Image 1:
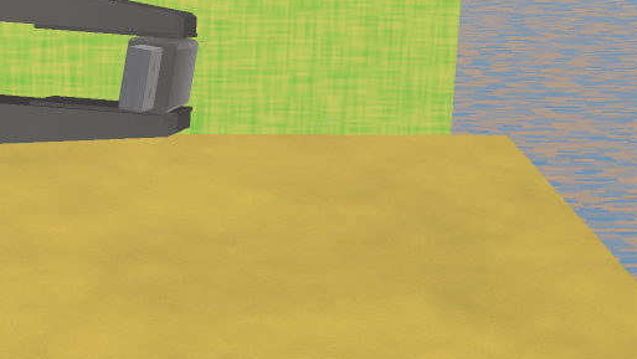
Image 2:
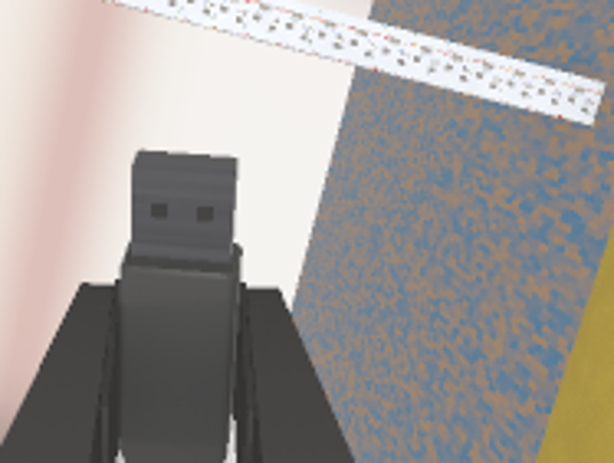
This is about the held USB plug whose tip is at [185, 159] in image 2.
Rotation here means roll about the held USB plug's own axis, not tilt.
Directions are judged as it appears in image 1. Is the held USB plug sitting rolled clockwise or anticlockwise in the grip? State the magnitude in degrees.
5.9° clockwise
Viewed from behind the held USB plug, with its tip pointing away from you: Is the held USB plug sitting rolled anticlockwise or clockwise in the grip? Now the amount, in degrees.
5.9° anticlockwise
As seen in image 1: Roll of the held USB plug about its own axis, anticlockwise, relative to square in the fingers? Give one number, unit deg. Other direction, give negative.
-5.9
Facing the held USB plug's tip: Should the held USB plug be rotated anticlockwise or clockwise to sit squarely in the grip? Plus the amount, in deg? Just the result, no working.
5.9° anticlockwise
